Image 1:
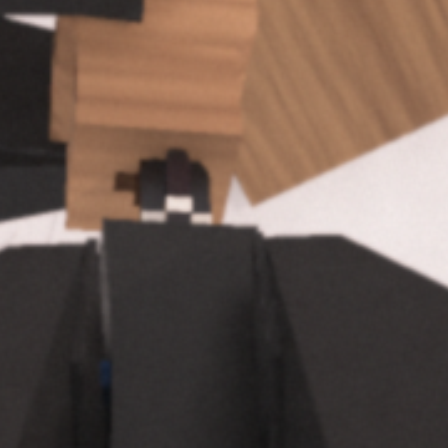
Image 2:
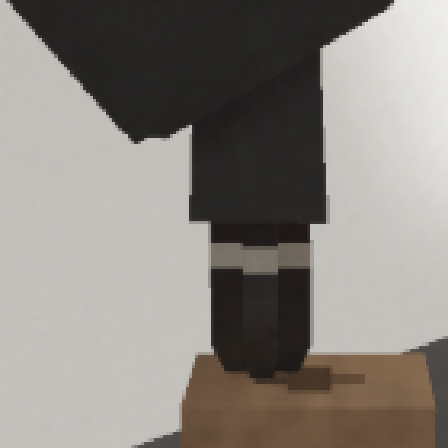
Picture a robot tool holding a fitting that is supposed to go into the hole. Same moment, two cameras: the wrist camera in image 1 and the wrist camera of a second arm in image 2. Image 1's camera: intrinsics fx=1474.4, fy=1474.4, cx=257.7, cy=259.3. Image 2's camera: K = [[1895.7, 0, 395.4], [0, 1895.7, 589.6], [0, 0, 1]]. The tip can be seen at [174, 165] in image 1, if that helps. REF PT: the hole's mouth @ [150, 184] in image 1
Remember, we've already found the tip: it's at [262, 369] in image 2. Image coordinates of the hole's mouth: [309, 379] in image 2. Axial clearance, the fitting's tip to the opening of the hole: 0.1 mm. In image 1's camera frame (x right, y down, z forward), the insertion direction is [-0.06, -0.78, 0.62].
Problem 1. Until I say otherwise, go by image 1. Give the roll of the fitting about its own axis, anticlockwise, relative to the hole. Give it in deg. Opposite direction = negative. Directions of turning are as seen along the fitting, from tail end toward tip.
1
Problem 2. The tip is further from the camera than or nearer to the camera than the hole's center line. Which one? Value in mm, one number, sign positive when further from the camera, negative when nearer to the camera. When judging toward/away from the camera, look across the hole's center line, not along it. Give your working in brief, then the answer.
Image 1: tip at [174, 165], hole at [150, 184]
Image 2: tip at [262, 369], hole at [309, 379]
Let g be the gap along the axis, d the offset away from image 1's camera, and s the offset to the right in image 1
s ≈ 1.8 mm
In image 1 it looks -1.4 mm out along the axis: 0.75 g + 0.66 d - 0.01 s = -1.4
In image 2 it looks -2.5 mm across the axis (right is positive): 0.99 d - 0.12 s = -2.5
Solving: g = 0.2 mm, d = -2.3 mm
=> -2.3
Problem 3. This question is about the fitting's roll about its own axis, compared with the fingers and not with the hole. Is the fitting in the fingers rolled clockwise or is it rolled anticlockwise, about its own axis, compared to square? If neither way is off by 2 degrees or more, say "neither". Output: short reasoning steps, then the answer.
Across its tip, its midline runs from [149, 163] to [198, 166]
Square in the fingers, that would run from [149, 166] to [198, 164]
So it's rolled about 7° clockwise
=> Clockwise
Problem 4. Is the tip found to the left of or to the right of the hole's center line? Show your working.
Tip at [174, 165], hole at [150, 184]
Gap along the axis ≈ 0.1 mm
Pushed straight in, it lands at [173, 163]
Its miss has a component of 23.4 px to the right
Scale that way ≈ 13.27 px/mm
Offset = 23.4 / 13.27 = 1.8 mm
=> Right
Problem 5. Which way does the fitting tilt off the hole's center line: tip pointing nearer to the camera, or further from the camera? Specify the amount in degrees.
0 degrees
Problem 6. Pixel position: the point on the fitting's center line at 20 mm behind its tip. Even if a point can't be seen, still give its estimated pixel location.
[180, 388]
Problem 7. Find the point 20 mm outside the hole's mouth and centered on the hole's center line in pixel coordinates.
[153, 406]
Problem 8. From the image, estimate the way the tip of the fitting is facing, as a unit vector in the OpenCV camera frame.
[-0.06, -0.78, 0.62]
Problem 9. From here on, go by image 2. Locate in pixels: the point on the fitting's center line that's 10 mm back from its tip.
[259, 171]
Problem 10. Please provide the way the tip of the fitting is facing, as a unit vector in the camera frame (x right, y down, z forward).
[-0.01, 0.94, 0.33]
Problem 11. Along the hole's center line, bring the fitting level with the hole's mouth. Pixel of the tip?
[262, 372]
